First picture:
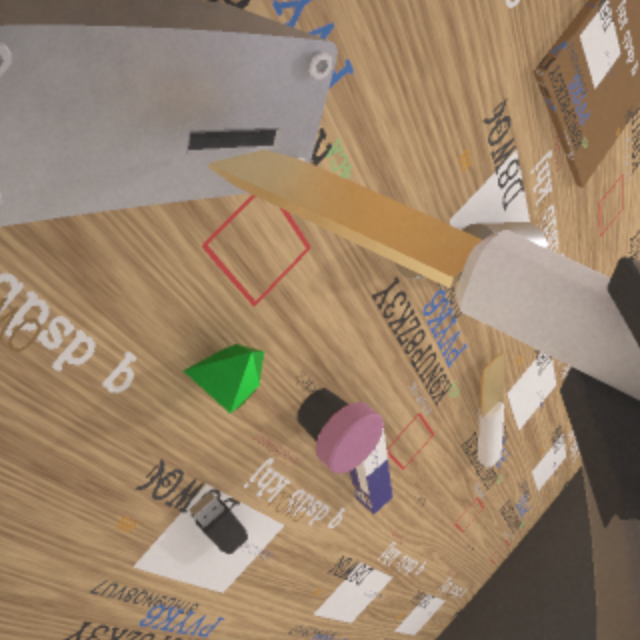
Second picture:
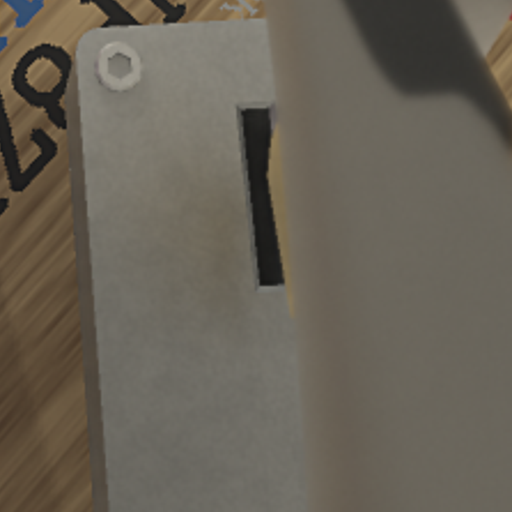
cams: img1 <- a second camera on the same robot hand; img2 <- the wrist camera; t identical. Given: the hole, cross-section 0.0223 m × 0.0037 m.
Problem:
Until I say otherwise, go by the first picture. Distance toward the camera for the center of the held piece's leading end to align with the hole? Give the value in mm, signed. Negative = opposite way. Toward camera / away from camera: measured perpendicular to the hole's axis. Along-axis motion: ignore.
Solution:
-6
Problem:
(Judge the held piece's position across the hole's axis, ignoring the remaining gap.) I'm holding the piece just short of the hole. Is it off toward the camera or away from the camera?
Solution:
It's off toward the camera.
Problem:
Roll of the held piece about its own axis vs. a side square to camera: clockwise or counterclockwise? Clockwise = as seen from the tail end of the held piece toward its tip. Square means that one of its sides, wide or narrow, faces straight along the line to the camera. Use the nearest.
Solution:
Counterclockwise
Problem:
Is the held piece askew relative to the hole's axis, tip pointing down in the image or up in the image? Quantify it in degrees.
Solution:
Down, 7.1°
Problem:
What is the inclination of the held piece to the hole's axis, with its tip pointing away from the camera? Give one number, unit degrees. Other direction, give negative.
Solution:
-15.0
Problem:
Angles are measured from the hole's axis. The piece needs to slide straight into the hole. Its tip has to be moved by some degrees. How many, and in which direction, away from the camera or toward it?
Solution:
15.0 degrees, away from the camera.
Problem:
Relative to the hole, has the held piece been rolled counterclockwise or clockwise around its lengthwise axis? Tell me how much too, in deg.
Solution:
0.0°
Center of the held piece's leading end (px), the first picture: [237, 157]
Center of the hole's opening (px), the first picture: [235, 140]
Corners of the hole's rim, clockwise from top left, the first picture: [192, 134], [278, 131], [275, 146], [189, 151]
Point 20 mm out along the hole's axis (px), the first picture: [293, 175]
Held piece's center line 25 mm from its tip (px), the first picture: [344, 205]
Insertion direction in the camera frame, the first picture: [-0.72, -0.50, 0.48]
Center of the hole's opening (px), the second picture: [265, 195]
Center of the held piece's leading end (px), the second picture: [282, 245]
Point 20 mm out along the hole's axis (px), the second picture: [294, 183]
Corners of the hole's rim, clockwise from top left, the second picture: [241, 108], [270, 106], [289, 284], [260, 286]
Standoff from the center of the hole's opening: 10 mm
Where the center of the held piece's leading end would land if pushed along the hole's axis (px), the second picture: [268, 247]
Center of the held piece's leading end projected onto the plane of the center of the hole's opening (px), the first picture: [210, 140]
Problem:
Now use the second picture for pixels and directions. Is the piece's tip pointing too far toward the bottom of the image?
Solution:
Yes
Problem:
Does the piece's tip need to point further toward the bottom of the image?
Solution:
No
